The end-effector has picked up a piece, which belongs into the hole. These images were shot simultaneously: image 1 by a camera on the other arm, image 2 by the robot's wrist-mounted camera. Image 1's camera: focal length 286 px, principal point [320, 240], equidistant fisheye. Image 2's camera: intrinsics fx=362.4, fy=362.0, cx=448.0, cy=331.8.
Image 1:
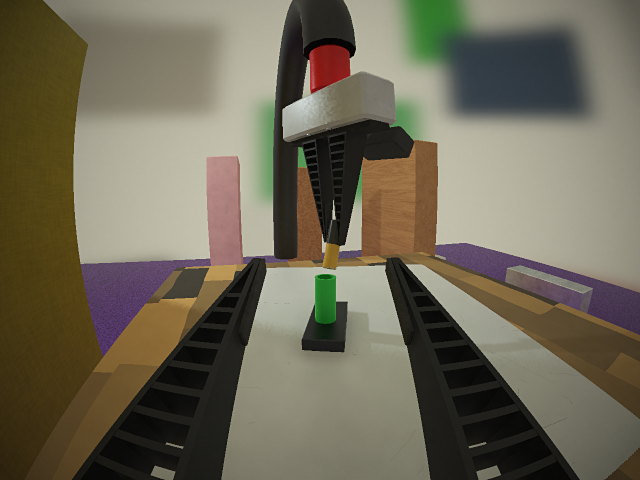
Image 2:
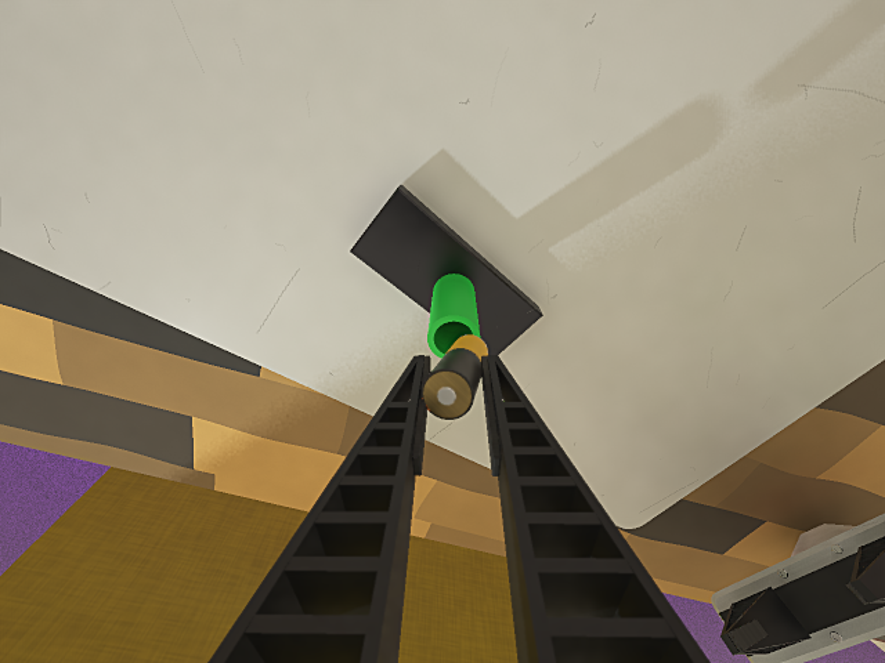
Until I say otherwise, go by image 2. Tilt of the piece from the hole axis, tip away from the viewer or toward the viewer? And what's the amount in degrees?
Away, 19°
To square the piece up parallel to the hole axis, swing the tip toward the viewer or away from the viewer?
Toward
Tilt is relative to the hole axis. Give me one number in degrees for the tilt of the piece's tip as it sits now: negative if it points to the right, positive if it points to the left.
-9°
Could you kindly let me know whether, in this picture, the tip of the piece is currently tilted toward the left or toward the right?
The tip is tilted toward the right.
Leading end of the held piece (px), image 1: [329, 268]
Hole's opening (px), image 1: [325, 276]
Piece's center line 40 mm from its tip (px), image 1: [335, 230]
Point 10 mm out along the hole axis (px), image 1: [325, 267]
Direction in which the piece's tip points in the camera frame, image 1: [-0.17, 0.97, -0.16]
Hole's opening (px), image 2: [453, 339]
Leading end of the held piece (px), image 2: [470, 352]
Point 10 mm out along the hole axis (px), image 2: [453, 351]
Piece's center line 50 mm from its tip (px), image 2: [447, 395]
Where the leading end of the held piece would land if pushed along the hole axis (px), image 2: [469, 339]
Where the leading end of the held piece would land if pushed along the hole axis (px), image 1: [329, 278]
